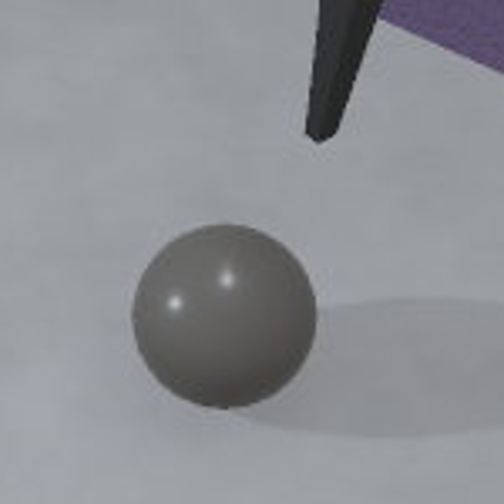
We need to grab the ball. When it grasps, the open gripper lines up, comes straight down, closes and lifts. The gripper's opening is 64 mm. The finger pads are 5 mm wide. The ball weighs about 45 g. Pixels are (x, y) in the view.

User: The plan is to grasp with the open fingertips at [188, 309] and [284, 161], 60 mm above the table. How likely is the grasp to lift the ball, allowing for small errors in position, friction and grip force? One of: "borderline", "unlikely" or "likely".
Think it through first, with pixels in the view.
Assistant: Way in: clear.
Between the pads: nothing. They close 8 mm short of it.
Answer: unlikely
